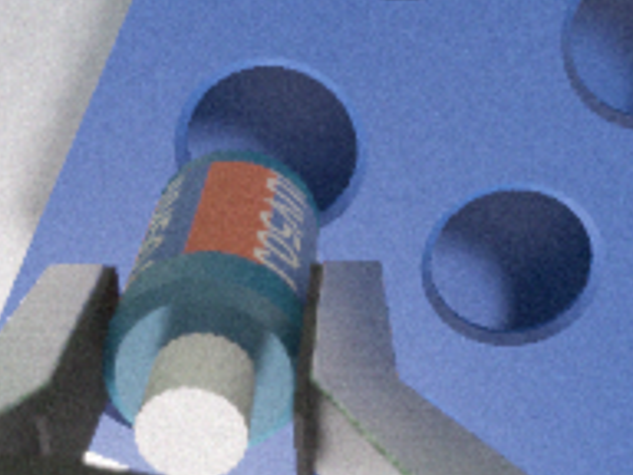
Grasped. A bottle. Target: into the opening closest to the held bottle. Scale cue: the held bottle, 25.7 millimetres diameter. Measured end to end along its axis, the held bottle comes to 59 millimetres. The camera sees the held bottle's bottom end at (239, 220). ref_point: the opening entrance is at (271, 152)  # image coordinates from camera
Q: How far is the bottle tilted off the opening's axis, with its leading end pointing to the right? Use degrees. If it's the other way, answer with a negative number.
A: -1
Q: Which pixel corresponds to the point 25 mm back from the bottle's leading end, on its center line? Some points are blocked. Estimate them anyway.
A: (222, 294)
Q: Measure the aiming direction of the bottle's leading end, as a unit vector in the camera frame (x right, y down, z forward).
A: [-0.03, -0.46, 0.89]
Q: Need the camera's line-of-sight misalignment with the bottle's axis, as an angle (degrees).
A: 25
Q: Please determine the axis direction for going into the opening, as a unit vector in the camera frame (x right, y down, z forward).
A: [-0.01, -0.46, 0.89]
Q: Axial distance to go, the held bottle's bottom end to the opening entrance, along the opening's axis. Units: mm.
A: 31.7 mm
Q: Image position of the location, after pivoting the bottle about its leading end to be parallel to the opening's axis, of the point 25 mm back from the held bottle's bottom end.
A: (219, 294)
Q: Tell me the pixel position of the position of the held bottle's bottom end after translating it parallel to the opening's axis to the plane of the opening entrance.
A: (258, 148)
